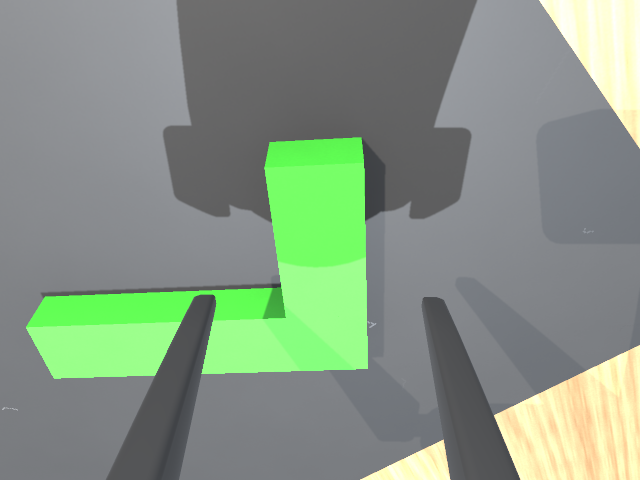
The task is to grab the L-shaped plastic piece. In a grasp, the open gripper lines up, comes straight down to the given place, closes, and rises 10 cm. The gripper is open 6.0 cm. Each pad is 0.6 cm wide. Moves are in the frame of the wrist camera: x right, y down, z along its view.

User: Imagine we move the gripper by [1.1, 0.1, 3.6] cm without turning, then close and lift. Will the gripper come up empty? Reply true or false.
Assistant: false

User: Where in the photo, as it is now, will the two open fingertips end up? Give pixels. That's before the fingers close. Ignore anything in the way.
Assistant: [267, 291] and [434, 293]

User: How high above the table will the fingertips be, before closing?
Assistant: 1.0 cm

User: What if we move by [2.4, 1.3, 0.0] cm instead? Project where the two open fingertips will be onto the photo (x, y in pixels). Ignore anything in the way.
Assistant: [297, 345] and [503, 347]

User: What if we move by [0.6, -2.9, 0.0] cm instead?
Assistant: [234, 201] and [441, 203]

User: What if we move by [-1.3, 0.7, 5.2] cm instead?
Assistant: [209, 302] and [364, 304]

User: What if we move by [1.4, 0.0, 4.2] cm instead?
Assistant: [276, 287] and [439, 289]

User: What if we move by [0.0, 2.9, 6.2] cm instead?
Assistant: [245, 355] and [393, 357]

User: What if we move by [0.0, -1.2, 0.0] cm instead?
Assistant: [215, 257] and [422, 259]
